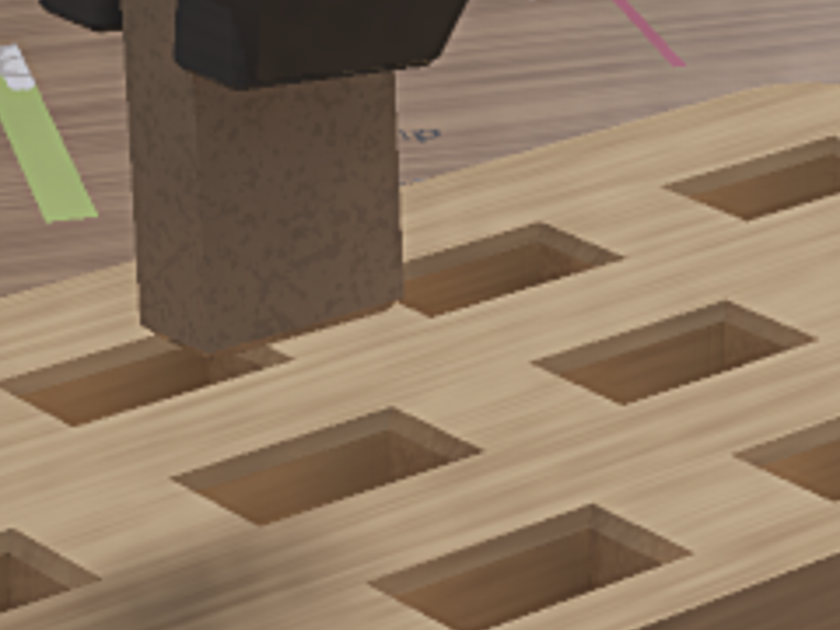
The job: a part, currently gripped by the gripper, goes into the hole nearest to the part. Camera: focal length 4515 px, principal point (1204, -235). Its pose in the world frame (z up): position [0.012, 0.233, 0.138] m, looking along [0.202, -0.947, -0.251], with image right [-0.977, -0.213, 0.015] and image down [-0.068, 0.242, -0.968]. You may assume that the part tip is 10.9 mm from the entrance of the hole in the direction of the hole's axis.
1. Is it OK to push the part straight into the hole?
No. Swing the part's rear end 2° toward the camera, pivoting on its leading end. Move the part 3.1 mm right and 2.1 mm away from the camera. Then push it straight in.
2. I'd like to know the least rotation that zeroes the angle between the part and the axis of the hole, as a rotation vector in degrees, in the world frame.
[-2, -2, 0]
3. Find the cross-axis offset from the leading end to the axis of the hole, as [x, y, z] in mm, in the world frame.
[-2.0, -3.2, 0.0]
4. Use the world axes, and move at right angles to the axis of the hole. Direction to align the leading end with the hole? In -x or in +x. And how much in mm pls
-x, 2.0 mm
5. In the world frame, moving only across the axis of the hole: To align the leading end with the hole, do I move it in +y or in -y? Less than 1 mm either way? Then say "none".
-y
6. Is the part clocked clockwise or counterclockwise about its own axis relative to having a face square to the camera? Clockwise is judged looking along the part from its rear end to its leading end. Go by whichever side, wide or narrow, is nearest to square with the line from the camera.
counterclockwise
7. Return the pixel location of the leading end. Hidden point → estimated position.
(274, 325)
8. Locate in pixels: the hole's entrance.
(328, 464)
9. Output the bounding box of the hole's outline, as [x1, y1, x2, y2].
[190, 414, 464, 517]
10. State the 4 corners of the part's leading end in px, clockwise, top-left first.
(162, 338), (331, 291), (384, 312), (213, 360)
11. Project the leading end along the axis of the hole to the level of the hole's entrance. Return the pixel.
(280, 480)
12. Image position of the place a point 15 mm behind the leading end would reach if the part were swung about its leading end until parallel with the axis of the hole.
(265, 105)
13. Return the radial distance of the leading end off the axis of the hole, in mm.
3.8 mm
